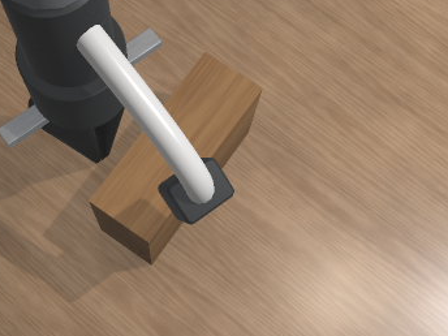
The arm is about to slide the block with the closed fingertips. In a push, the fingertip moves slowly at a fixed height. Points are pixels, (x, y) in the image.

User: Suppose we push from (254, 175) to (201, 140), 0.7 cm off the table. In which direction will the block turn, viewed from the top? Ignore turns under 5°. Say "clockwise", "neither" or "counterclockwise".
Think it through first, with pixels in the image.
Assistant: In the image, it goes mostly left.
The center of mass is at (177, 163). Projected to the push's height, it's at (176, 177).
The push's line passes above the center of mass.
Pushing left, above the center of mass, turns it counterclockwise.
Answer: counterclockwise
